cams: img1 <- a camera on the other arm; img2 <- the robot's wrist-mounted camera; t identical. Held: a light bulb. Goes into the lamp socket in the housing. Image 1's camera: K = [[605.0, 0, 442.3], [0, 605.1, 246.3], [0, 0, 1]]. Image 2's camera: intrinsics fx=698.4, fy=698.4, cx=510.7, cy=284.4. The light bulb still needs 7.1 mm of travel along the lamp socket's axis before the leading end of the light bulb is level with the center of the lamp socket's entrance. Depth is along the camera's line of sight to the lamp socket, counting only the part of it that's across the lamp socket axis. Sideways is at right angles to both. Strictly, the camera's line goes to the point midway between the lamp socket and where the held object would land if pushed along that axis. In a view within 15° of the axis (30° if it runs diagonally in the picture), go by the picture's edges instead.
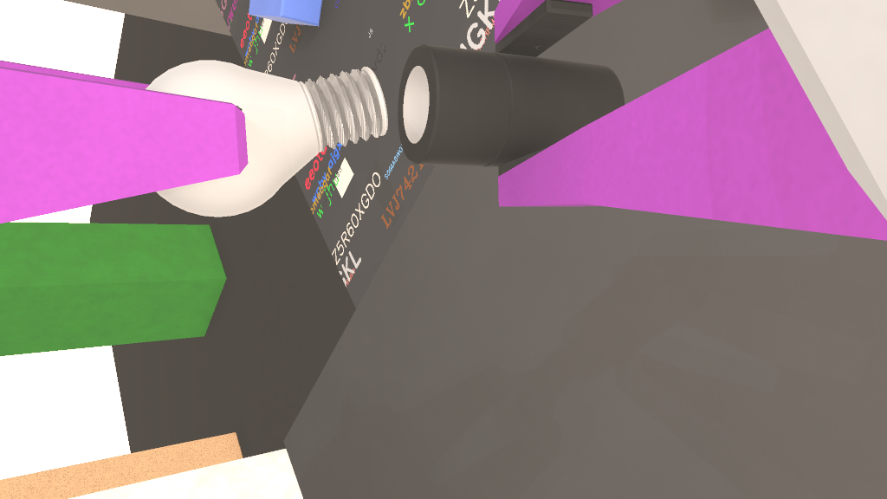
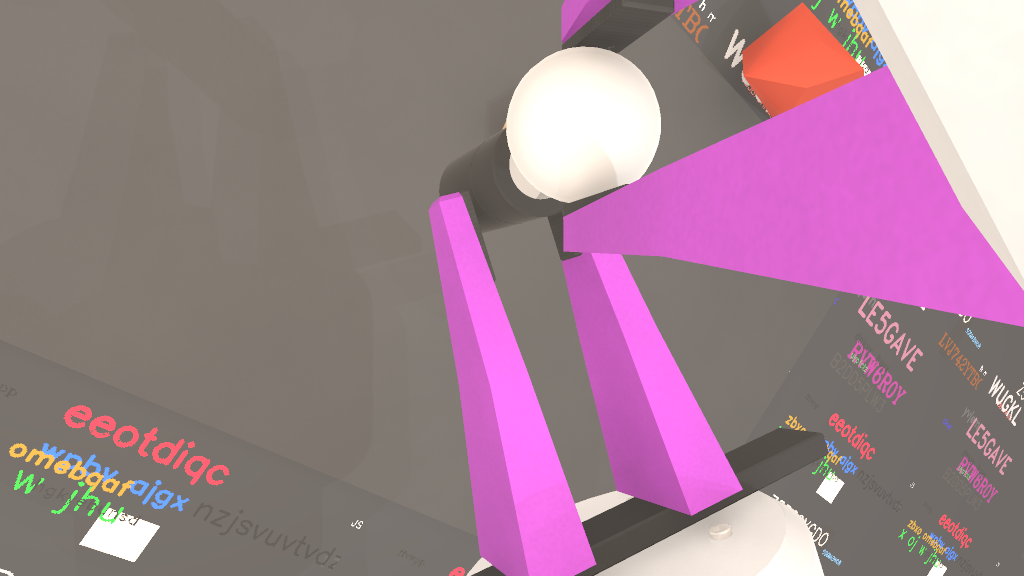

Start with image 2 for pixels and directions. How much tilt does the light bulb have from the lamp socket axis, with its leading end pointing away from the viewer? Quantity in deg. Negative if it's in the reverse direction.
+15
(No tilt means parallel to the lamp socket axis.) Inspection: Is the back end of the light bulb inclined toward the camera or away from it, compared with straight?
The back end is inclined 15° toward the camera.
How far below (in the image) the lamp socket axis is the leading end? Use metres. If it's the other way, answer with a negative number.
+0.0003
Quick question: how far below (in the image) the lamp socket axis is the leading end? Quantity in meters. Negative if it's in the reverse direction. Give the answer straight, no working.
+0.0003
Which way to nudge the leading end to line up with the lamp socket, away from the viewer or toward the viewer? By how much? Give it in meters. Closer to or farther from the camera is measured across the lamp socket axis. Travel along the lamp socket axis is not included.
0.0000 m
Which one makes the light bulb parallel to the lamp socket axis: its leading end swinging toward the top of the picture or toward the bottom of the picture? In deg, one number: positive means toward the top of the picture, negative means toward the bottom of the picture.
+7
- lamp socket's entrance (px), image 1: x=415, y=105
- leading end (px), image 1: x=376, y=101
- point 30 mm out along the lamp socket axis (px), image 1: x=232, y=91
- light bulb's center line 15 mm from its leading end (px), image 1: x=288, y=122
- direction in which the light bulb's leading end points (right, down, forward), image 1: [0.91, -0.30, 0.29]
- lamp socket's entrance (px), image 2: x=539, y=166
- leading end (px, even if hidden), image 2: x=555, y=161
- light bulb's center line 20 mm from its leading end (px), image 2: x=575, y=137
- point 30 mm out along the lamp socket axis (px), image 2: x=616, y=134
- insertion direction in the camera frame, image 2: [-0.38, 0.02, 0.92]
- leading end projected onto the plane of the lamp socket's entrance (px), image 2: x=540, y=168
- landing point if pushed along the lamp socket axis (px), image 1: x=416, y=104
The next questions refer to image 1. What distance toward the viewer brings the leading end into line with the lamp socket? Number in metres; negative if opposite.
-0.0003
